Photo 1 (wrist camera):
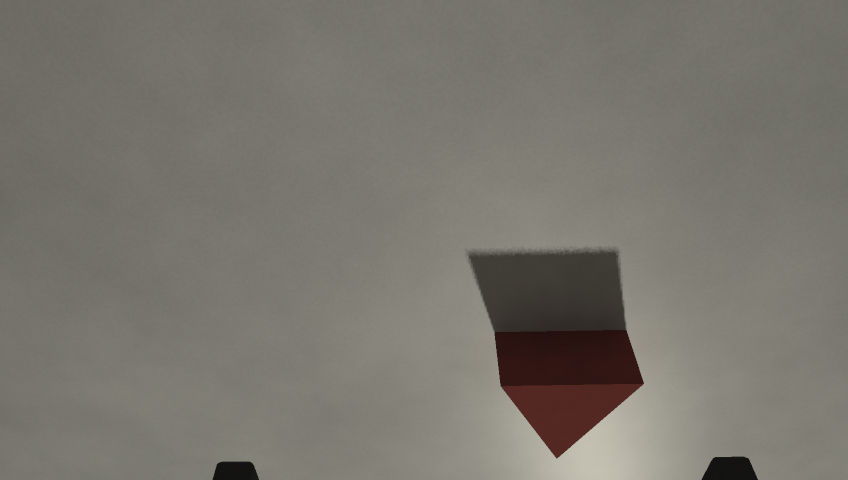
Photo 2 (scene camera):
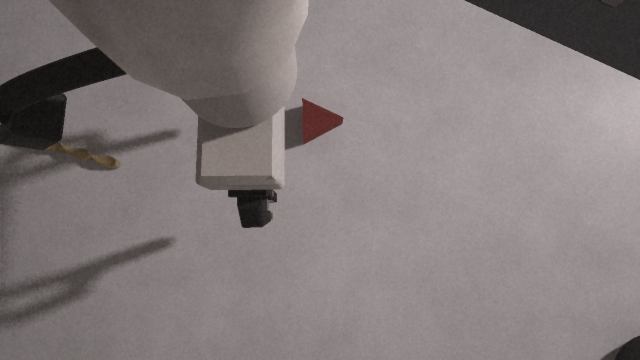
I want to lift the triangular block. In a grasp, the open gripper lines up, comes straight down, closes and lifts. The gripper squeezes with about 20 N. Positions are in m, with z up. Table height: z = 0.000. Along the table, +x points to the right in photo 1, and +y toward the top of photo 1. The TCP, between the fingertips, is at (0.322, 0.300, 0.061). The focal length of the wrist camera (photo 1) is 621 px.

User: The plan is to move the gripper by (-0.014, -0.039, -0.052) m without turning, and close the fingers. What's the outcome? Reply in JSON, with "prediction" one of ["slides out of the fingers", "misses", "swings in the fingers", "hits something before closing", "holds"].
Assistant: {"prediction": "hits something before closing"}

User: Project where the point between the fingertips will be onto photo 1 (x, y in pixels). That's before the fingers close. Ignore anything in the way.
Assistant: (417, 384)

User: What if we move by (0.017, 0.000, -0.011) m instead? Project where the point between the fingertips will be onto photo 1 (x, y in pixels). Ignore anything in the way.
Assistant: (555, 429)

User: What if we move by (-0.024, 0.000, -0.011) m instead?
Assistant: (369, 428)

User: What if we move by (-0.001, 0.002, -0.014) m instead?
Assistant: (470, 411)
